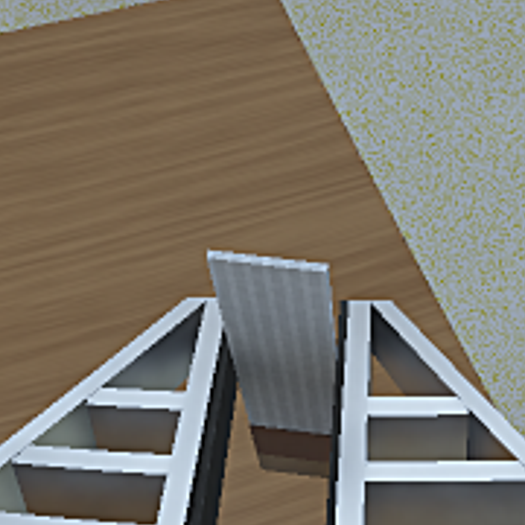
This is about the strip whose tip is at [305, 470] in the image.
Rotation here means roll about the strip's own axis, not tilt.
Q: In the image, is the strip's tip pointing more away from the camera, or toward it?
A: away
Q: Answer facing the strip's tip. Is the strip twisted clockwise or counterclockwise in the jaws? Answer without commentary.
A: counterclockwise
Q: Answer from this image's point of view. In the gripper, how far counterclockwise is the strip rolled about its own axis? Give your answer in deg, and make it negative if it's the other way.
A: -7
